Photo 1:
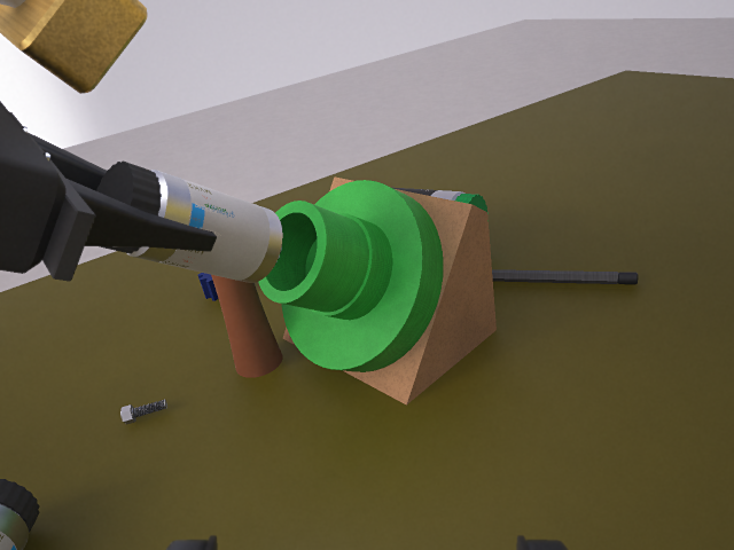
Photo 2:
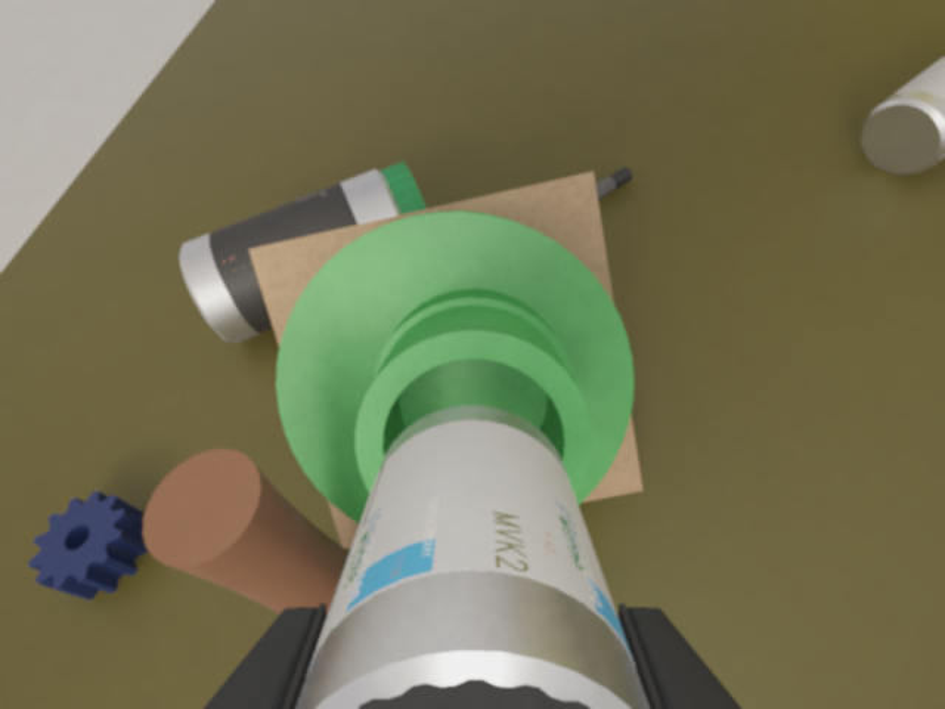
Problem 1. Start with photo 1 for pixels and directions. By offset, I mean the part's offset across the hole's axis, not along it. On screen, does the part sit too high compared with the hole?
No

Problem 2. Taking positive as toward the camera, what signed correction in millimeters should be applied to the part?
+1 mm
